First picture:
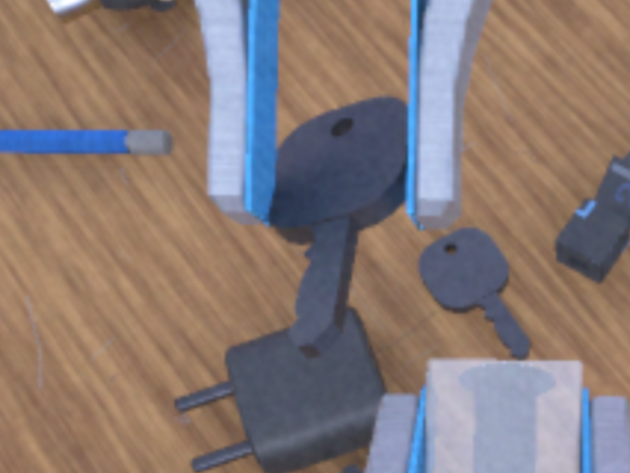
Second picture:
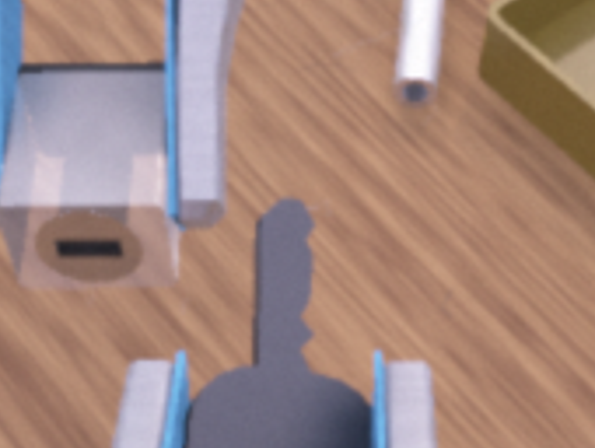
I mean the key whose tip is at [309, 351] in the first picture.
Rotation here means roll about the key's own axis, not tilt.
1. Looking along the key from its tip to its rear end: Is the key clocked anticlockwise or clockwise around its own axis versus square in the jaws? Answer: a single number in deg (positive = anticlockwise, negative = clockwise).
21

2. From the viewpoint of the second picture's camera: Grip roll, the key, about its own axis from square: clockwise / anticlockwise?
Clockwise
